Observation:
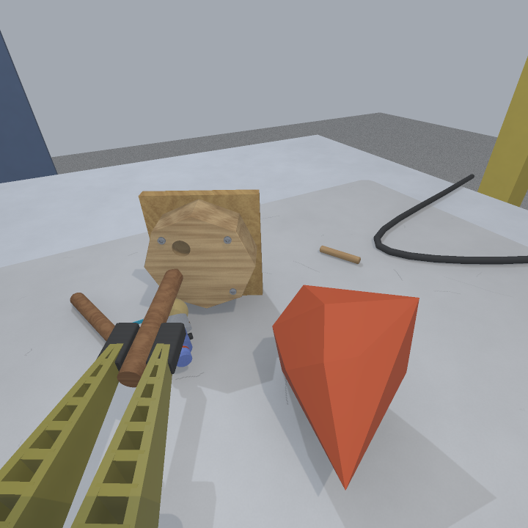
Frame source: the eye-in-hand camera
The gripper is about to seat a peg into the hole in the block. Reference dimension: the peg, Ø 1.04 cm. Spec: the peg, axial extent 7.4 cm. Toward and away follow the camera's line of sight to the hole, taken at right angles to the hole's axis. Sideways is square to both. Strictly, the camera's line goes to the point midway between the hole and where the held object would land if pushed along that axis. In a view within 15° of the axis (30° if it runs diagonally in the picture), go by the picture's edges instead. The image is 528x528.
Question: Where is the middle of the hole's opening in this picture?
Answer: x=181, y=248
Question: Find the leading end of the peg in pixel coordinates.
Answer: x=176, y=270
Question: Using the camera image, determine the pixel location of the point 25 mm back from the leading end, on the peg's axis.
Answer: x=164, y=298
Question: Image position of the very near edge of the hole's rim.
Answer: x=184, y=241
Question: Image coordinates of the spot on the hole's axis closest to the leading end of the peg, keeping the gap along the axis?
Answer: x=174, y=264
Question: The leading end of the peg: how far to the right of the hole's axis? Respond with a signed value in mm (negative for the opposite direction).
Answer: 2.8
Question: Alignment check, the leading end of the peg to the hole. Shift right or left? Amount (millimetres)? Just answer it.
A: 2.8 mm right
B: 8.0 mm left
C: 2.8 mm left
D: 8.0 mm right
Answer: C
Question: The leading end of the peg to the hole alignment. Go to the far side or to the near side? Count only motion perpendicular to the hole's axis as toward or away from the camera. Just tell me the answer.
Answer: near side
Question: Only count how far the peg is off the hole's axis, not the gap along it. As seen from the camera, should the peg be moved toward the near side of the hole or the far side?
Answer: near
